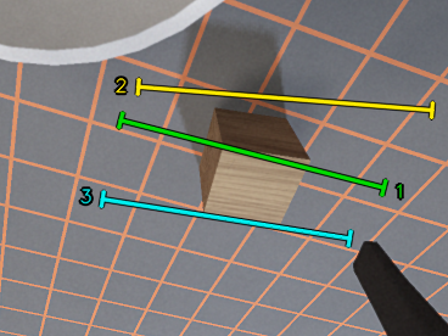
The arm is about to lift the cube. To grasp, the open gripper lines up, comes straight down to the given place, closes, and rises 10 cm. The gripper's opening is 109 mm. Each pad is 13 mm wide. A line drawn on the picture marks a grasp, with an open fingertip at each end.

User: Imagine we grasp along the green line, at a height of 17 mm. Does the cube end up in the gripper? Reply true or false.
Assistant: true
